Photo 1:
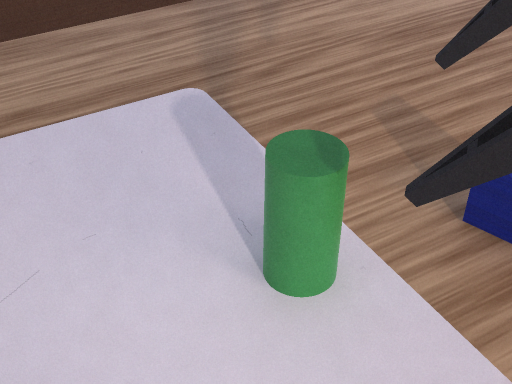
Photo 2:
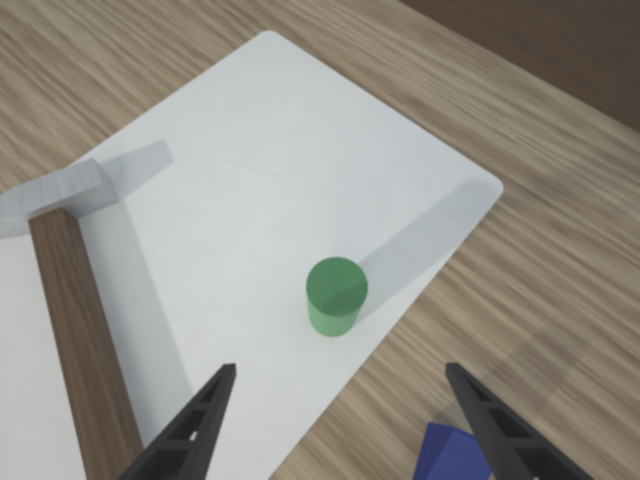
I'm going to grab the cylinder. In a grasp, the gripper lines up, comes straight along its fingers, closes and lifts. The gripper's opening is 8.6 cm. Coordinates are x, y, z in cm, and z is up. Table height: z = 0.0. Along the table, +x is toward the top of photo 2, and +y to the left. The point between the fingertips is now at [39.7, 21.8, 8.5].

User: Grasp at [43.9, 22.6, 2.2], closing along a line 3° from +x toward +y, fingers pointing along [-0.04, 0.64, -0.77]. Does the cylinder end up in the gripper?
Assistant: Yes.
